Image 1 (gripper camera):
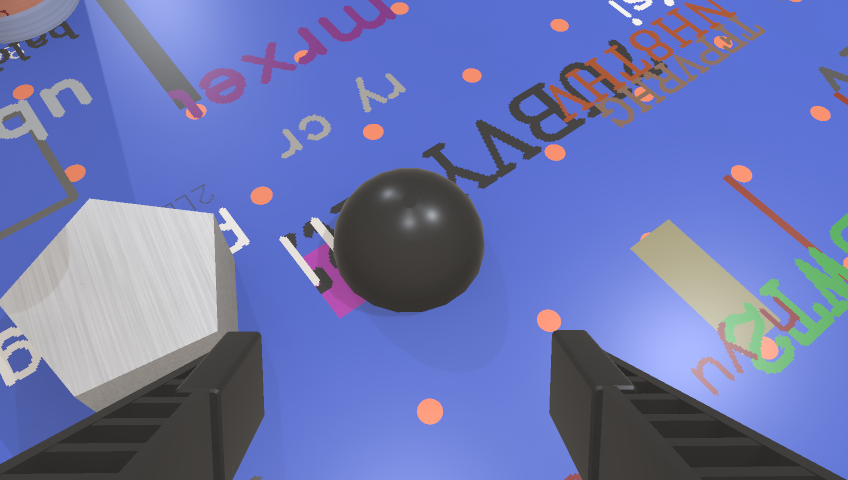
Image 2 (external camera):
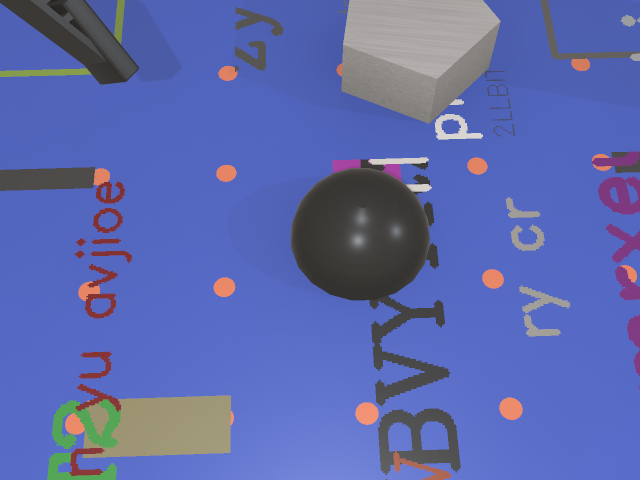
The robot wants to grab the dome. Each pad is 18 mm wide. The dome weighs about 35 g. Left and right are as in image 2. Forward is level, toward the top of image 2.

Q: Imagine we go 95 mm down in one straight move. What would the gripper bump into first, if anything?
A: The table
